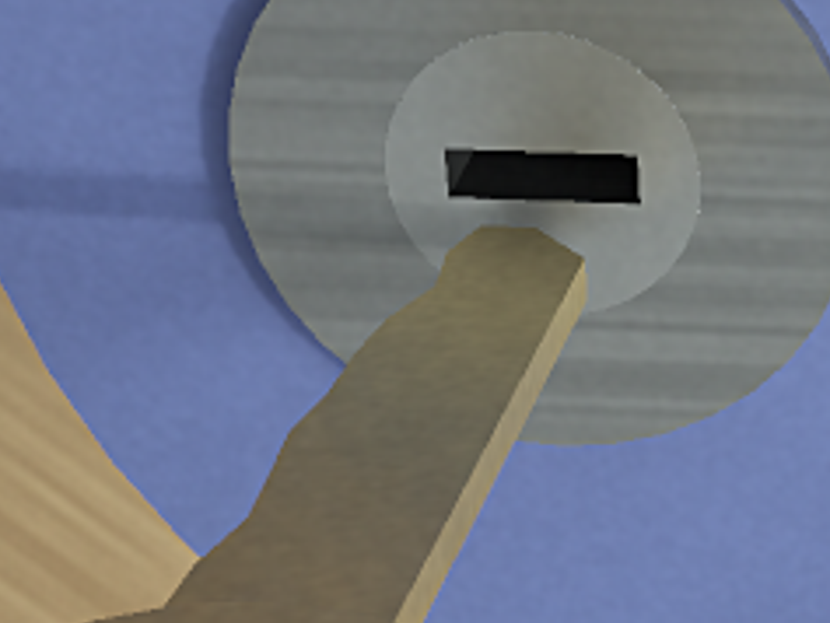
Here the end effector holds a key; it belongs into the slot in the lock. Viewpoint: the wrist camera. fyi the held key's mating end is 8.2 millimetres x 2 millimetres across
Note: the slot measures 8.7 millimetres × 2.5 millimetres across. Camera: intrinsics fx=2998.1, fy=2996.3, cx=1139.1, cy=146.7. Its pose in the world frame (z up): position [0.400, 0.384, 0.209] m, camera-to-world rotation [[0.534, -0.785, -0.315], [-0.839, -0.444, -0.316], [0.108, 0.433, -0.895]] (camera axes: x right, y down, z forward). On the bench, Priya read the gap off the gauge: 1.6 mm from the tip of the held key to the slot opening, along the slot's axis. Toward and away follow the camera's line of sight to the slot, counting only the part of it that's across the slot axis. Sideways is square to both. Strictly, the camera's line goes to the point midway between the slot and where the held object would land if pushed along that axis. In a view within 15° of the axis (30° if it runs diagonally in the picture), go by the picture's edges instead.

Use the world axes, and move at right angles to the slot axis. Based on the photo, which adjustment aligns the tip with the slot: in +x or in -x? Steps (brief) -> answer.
Move right ≈ 0.0 mm, along [0.08, -0.99, 0.13]
Move away from the camera ≈ -3.1 mm, along [-0.99, -0.09, -0.06]
x: 0.0 × 0.08 + -3.1 × -0.99 = 3.1 mm
=> +x
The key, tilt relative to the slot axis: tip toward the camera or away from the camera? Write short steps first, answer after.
If it were straight, the key would be seen about 31° from end-on
It's seen about 28° from end-on
Its tail end leans 31 - 28 = 3° toward the camera, so its tip points away from the camera
=> Away
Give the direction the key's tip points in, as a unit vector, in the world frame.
[0.03, -0.16, -0.99]
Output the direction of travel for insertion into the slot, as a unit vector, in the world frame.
[0.07, -0.12, -0.99]
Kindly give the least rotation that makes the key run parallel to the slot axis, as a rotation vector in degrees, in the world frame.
[2, -2, 0]
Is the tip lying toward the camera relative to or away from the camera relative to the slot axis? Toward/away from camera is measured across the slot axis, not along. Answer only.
Away
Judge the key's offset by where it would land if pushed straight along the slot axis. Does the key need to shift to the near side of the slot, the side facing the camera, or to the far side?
near
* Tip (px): (509, 246)
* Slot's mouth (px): (542, 176)
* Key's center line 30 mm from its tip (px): (305, 595)
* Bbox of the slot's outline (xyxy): [444, 148, 640, 203]
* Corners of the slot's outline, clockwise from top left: (444, 148), (637, 154), (640, 203), (448, 197)
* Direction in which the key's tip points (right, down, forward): [0.05, -0.38, 0.92]
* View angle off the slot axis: 29°
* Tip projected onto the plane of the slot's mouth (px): (517, 230)
